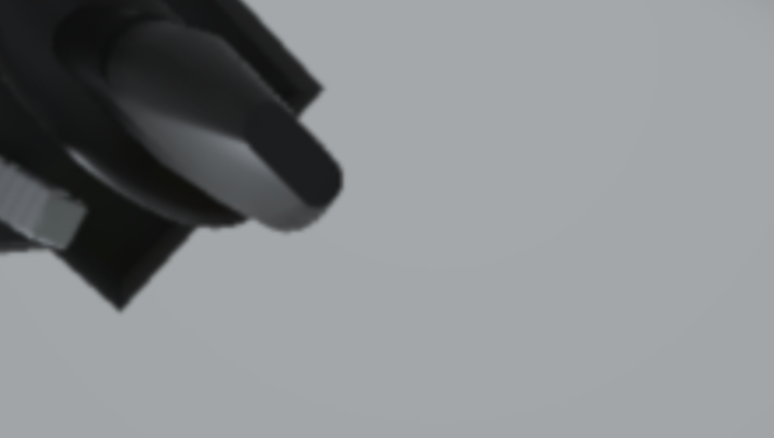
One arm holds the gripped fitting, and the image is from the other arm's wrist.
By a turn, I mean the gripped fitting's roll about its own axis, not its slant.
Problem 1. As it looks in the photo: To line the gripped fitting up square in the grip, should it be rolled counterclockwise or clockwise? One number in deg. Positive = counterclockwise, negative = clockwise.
17
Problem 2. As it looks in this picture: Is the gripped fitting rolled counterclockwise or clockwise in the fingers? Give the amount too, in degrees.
17° clockwise
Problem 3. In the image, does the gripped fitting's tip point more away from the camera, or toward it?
Toward
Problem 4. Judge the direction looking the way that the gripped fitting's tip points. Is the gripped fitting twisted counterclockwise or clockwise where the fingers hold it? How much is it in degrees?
17° counterclockwise
